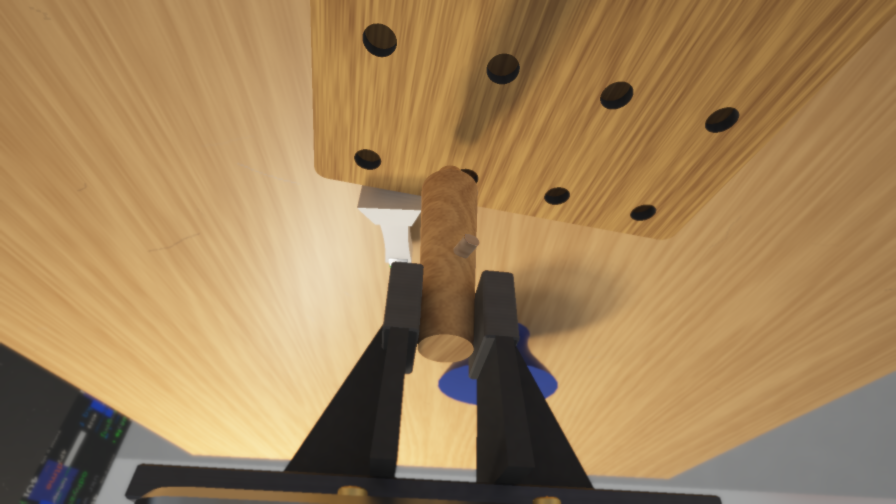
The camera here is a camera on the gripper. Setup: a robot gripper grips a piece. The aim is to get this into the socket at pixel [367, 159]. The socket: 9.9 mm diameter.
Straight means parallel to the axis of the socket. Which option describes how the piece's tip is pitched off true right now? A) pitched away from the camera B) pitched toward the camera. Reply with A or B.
A
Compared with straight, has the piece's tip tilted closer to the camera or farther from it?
Farther from the camera.
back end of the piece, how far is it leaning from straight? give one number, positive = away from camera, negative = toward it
-4.4°
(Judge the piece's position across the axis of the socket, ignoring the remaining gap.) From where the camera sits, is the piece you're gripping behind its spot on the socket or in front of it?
In front
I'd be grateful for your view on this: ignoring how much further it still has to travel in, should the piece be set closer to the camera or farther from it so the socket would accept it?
farther
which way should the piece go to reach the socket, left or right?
left
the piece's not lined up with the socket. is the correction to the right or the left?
to the left
